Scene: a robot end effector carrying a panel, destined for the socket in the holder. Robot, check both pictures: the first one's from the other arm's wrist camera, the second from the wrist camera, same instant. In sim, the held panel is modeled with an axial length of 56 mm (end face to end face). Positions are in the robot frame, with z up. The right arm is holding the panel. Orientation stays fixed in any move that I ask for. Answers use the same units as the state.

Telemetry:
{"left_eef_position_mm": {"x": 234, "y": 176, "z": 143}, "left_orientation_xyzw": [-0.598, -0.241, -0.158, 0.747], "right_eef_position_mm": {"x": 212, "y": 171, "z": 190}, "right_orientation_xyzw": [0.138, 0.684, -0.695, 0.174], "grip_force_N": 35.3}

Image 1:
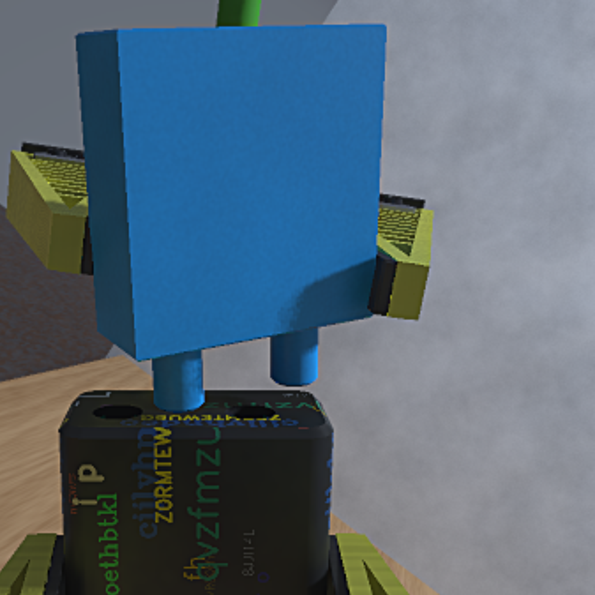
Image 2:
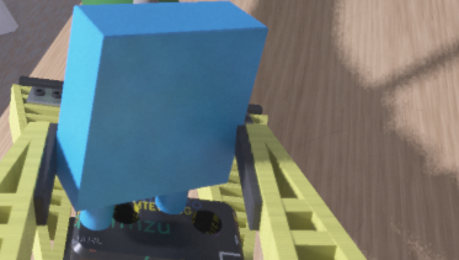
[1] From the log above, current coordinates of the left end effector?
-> {"x": 234, "y": 176, "z": 143}

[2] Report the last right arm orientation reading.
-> [0.138, 0.684, -0.695, 0.174]
